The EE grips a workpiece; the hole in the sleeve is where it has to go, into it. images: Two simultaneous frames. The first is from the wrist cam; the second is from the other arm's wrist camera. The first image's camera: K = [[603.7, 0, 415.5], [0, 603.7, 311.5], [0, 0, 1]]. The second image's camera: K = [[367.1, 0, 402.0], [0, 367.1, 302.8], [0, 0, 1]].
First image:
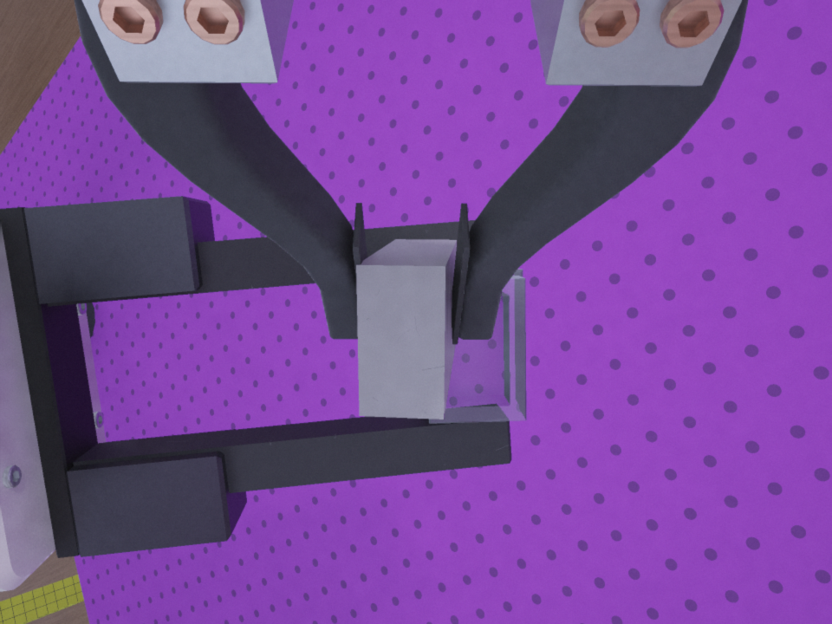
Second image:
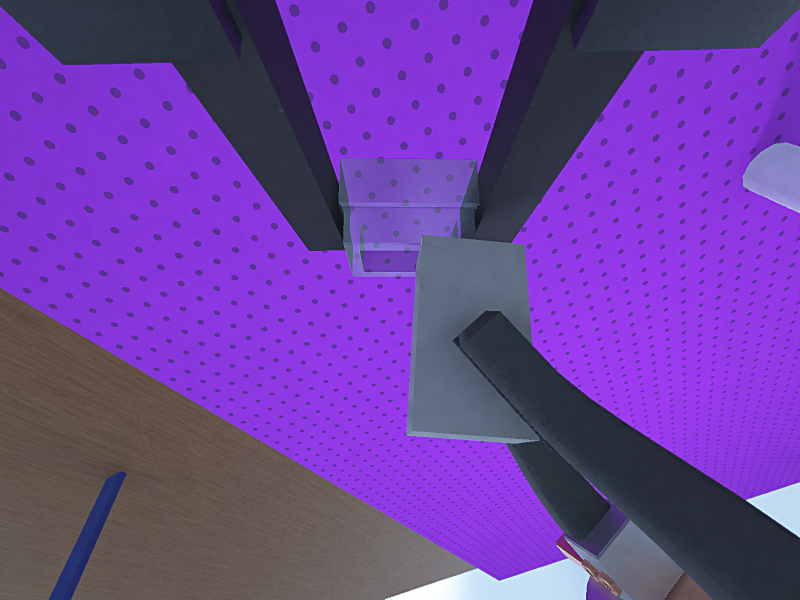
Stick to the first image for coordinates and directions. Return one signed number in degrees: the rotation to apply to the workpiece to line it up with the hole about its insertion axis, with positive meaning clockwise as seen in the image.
-2

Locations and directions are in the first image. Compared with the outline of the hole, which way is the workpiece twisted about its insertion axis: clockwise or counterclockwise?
It's twisted clockwise.

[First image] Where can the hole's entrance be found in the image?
(476, 352)

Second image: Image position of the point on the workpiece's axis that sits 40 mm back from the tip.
(467, 409)

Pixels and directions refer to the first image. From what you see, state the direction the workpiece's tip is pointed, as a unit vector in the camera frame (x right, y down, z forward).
[0.10, -0.21, 0.97]

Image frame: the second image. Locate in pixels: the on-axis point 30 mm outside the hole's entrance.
(409, 363)

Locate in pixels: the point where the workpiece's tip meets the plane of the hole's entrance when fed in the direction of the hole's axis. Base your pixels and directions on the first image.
(425, 292)

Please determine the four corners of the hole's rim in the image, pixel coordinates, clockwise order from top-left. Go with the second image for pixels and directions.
(359, 250), (458, 250), (449, 272), (363, 272)

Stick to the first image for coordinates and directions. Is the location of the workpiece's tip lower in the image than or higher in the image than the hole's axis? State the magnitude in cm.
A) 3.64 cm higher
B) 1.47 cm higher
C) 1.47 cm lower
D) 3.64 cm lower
B

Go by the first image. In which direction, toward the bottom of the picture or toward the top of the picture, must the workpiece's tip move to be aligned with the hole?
Down

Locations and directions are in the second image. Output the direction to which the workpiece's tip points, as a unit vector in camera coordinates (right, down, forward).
[0.07, -0.92, 0.40]

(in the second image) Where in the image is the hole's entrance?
(408, 262)

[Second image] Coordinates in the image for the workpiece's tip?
(467, 254)

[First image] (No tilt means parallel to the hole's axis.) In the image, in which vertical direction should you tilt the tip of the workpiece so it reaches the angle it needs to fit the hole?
Down

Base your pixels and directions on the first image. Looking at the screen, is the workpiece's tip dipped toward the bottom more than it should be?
No

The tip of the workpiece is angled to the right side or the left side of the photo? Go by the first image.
It is angled to the right side.

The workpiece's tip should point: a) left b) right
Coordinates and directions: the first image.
a

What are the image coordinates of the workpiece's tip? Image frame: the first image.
(425, 293)

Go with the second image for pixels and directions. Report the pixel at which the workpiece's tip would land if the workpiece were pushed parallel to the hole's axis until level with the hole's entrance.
(466, 244)

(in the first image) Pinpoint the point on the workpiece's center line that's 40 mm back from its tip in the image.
(405, 334)

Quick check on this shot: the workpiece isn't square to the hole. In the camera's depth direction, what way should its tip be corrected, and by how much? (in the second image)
Toward the camera, 7°
